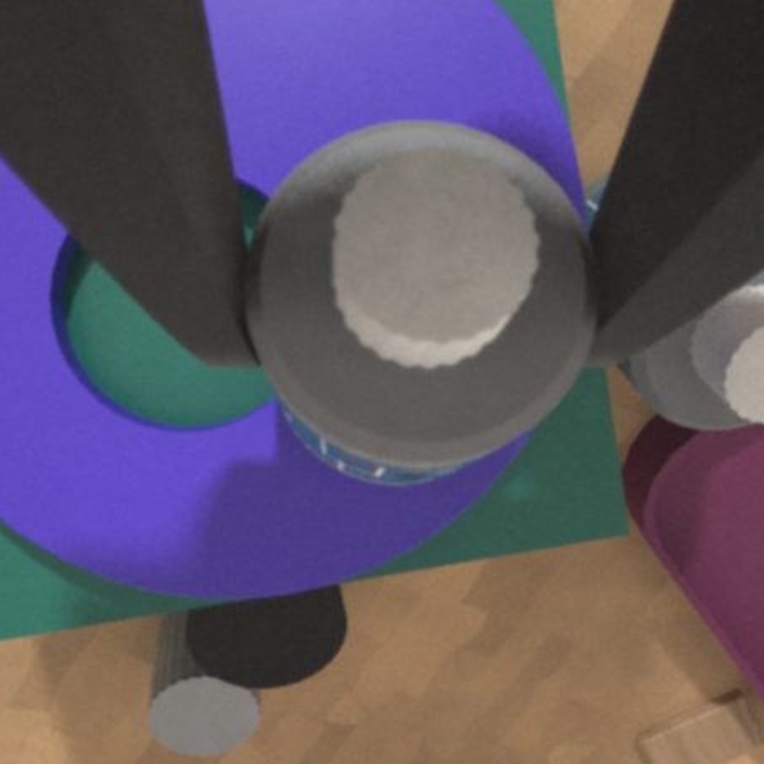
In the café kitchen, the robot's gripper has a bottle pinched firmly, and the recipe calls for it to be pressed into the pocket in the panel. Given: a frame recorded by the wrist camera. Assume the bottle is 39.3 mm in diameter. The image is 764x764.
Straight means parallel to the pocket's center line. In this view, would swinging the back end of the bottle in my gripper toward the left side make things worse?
Yes
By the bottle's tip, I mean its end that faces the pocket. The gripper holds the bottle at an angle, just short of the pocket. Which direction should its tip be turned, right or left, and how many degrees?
Left, 1.7 degrees
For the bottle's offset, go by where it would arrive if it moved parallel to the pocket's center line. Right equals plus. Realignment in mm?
-34 mm
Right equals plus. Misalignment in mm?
34 mm
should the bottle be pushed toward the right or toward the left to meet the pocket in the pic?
toward the left
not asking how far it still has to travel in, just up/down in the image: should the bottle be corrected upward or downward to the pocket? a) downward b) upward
b
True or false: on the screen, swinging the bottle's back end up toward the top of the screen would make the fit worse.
True
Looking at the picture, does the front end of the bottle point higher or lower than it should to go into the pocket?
lower
